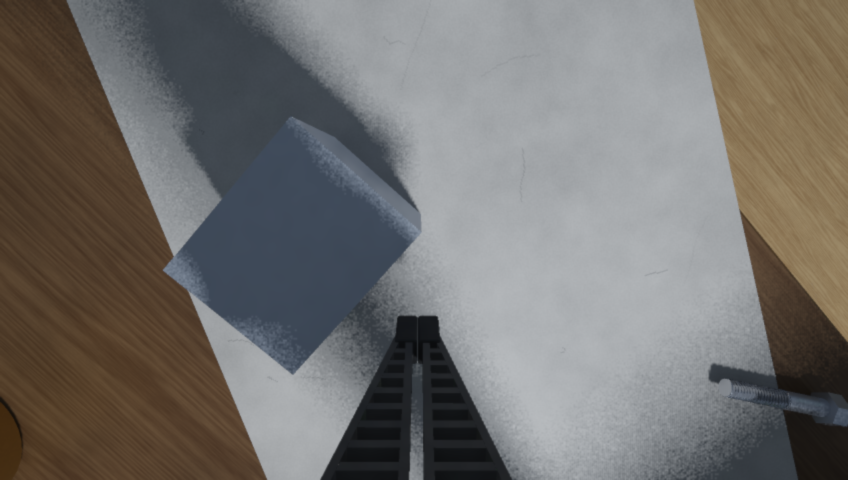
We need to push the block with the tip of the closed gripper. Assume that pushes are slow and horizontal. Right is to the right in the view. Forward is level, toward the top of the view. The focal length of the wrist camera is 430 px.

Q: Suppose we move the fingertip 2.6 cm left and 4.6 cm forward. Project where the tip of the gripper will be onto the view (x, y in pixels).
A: [356, 219]

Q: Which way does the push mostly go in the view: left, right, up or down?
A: up

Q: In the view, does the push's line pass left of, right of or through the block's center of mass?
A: Right of it

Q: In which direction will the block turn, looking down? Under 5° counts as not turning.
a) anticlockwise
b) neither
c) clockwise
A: a

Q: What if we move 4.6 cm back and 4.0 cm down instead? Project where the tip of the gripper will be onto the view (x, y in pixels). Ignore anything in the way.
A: [418, 382]

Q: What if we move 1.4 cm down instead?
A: [417, 316]
